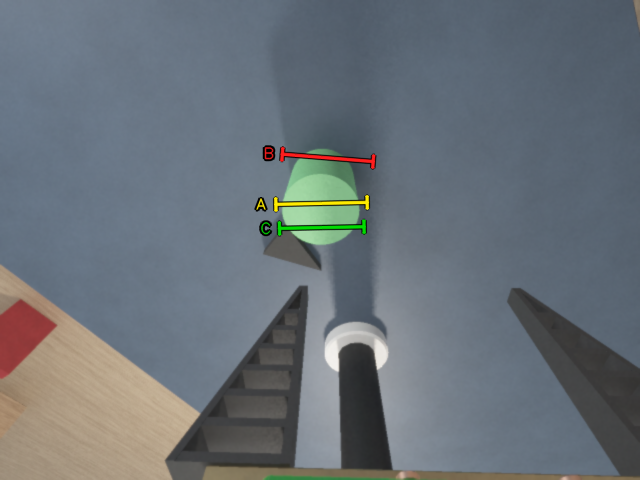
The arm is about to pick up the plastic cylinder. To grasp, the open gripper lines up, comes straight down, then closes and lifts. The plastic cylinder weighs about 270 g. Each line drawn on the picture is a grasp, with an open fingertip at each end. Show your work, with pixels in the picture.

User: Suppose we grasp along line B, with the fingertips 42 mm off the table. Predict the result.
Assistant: Open fingertips: (282, 154) and (373, 161)
Way in: clear.
The fingers overlap it by 41 mm from their tips.
They meet a corner or a slope.
That's too steep for friction to hold.
Answer: It slips out as the fingers close.
